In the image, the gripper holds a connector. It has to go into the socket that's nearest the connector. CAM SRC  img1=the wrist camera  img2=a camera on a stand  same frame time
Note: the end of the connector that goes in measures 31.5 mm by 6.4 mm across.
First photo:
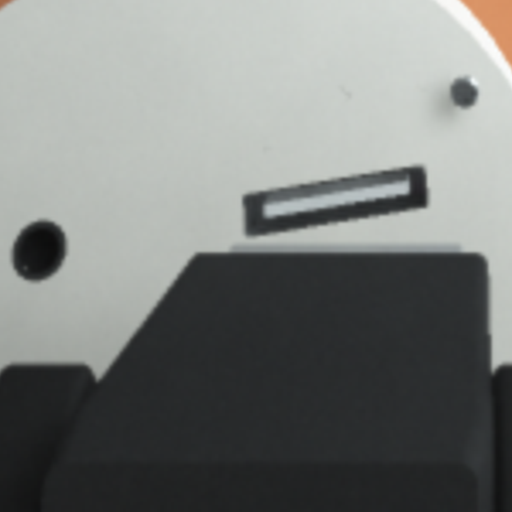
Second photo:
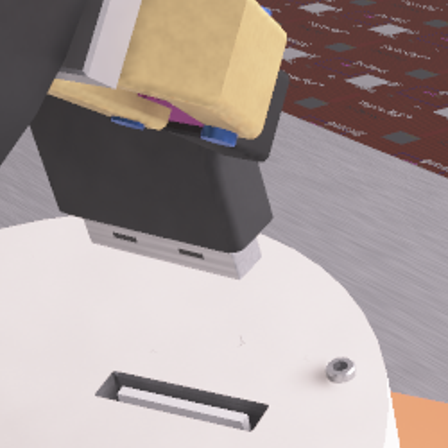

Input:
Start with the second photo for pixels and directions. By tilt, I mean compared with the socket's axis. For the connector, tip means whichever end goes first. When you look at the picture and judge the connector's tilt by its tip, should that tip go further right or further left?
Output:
The tip should go further left.
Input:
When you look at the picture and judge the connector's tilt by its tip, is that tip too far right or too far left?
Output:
The tip is too far right.
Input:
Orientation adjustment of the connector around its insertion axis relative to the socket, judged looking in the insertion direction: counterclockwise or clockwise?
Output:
counterclockwise
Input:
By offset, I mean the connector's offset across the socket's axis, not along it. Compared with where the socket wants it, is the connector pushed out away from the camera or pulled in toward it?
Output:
Pulled in
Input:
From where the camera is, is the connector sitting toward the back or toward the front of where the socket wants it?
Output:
front
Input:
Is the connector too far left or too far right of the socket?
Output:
right
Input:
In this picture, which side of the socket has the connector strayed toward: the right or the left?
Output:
It has strayed toward the right.
